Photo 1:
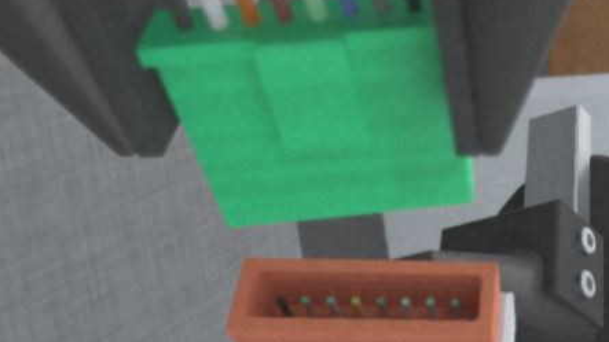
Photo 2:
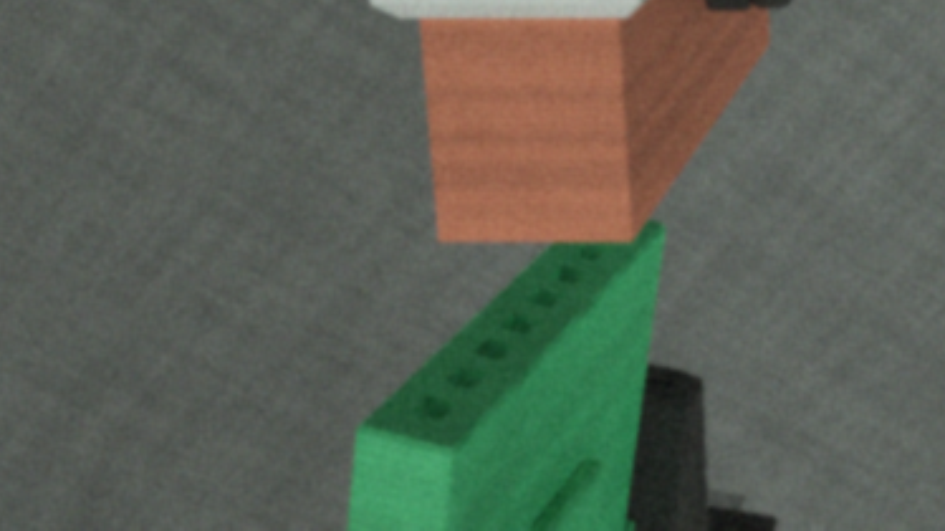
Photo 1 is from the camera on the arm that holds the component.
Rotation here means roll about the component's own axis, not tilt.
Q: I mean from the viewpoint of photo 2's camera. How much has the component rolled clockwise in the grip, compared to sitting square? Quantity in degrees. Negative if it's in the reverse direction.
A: 8
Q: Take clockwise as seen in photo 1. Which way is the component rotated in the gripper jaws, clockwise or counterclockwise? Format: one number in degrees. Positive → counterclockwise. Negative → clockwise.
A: 8
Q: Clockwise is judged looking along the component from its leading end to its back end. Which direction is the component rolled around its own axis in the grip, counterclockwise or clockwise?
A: clockwise
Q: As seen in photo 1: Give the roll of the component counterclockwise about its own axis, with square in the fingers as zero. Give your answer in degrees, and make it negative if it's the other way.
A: 8
